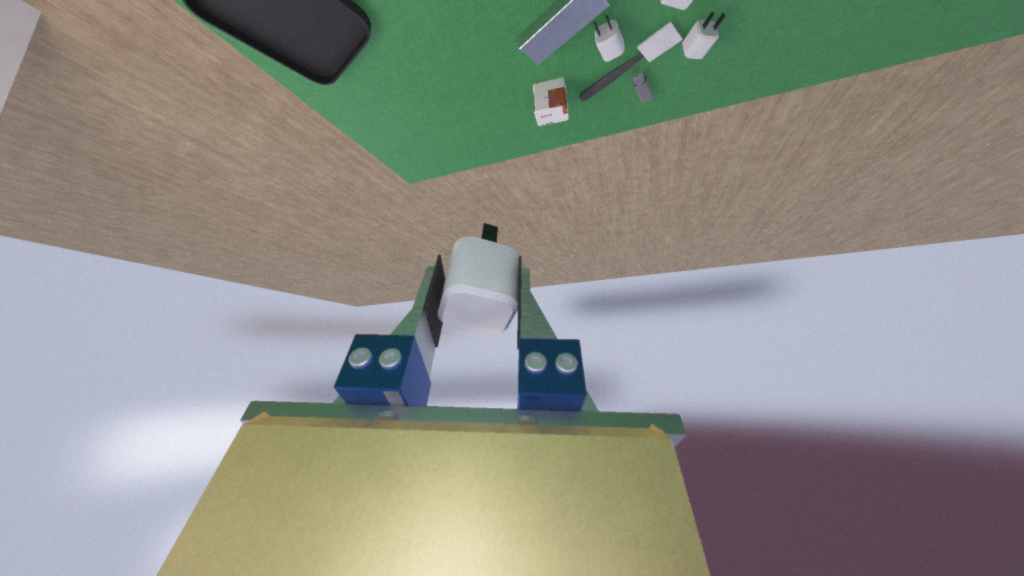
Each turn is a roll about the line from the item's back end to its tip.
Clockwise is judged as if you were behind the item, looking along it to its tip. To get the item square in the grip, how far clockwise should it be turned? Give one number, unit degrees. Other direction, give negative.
-18
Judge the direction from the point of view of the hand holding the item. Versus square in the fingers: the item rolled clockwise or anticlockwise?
clockwise
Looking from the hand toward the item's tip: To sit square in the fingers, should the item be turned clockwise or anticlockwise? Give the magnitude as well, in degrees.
18° anticlockwise
